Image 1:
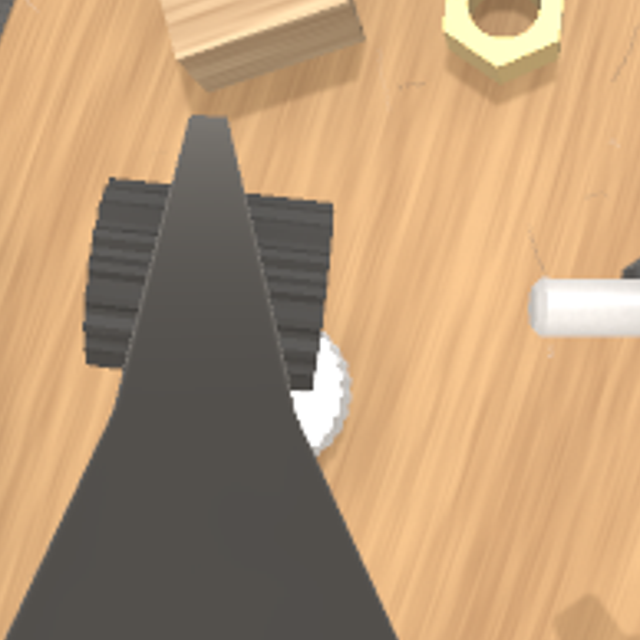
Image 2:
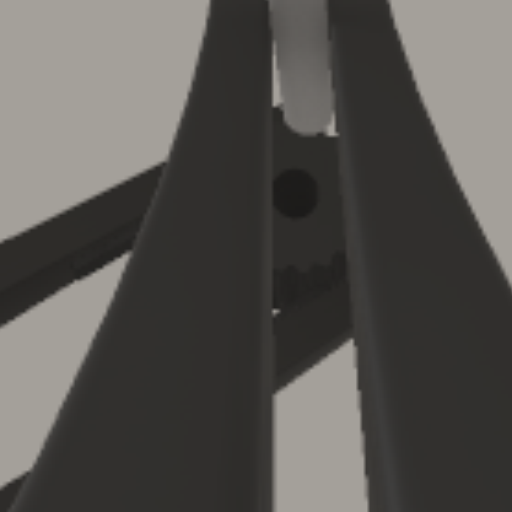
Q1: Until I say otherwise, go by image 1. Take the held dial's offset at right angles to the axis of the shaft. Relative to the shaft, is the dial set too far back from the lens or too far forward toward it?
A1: Too far forward toward the lens, 3 mm.
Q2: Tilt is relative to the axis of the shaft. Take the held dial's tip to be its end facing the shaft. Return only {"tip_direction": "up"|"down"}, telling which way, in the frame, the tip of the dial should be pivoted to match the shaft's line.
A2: {"tip_direction": "up"}
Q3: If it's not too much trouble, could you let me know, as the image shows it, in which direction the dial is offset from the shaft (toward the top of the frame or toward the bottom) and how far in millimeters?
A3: Toward the top of the frame, 1 mm
